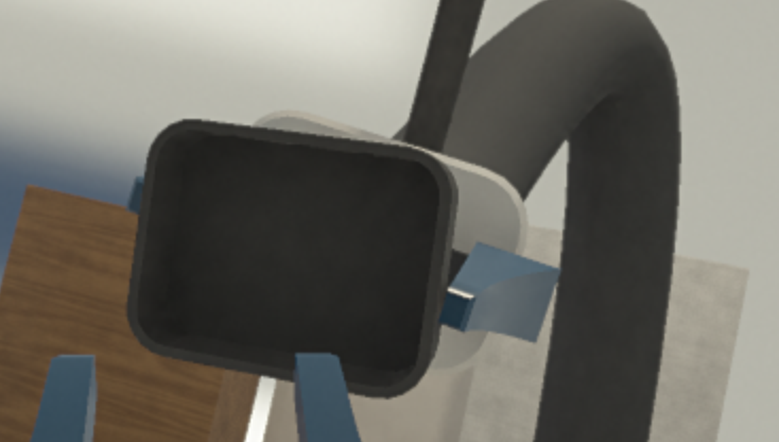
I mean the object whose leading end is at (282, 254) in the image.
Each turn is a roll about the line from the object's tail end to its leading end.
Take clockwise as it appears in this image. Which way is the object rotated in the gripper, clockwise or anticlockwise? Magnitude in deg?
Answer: 10 degrees anticlockwise
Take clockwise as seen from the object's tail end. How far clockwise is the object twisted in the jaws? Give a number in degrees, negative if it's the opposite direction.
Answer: +10
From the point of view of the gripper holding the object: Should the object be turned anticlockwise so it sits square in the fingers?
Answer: Yes
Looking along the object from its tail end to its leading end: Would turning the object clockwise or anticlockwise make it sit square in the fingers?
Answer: Anticlockwise
